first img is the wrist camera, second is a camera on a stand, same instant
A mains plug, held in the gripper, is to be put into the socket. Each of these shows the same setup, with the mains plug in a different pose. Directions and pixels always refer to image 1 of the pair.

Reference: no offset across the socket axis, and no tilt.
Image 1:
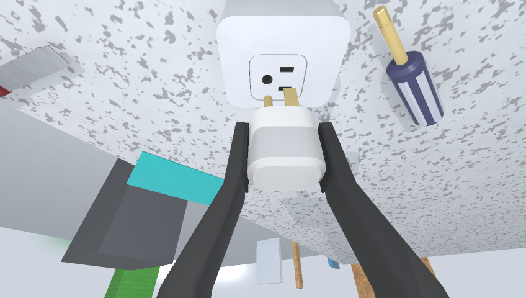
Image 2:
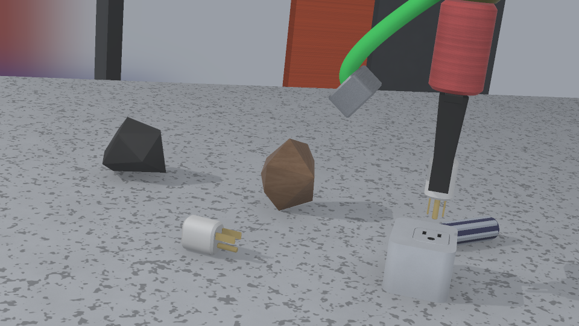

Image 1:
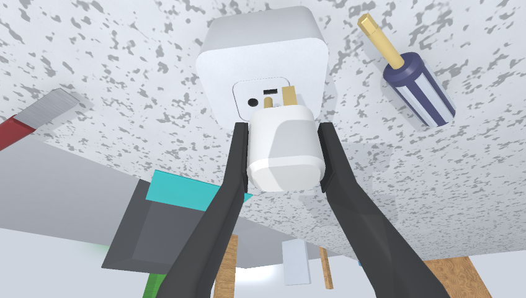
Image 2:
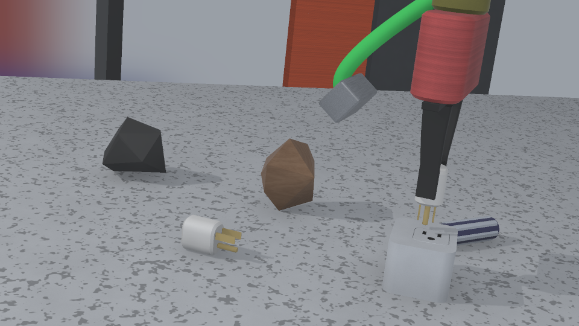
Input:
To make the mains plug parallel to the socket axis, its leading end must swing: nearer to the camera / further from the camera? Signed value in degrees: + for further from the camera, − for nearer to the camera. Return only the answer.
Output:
0
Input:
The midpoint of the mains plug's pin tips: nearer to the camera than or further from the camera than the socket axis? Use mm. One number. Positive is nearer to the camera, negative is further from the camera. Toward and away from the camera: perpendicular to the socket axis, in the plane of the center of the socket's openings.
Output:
+7.7
